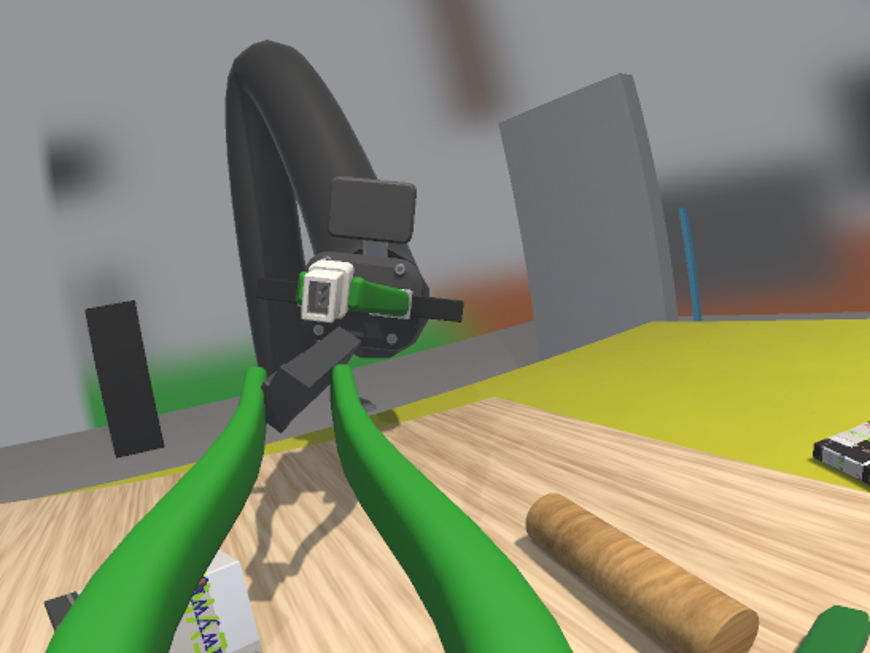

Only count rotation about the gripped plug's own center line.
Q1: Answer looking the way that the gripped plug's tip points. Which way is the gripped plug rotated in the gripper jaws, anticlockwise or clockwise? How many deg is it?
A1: 30.3 degrees clockwise
